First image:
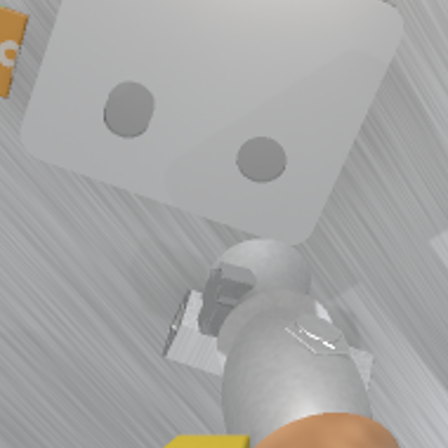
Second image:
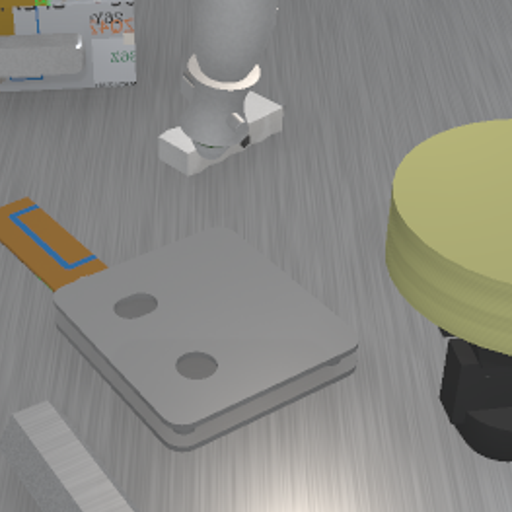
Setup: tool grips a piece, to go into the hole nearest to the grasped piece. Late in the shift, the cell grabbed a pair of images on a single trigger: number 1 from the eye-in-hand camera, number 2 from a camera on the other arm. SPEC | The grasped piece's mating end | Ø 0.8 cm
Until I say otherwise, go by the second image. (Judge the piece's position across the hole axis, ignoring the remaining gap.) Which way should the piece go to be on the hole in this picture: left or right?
left
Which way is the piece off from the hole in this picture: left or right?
right
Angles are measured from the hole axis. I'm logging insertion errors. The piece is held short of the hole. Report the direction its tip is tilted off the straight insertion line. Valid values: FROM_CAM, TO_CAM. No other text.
FROM_CAM
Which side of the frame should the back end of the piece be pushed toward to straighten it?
Left
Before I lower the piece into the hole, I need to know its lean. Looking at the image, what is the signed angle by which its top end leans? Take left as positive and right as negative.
-7°
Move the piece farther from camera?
No
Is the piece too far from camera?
Yes
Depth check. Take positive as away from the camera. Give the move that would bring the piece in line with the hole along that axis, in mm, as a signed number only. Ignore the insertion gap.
-4
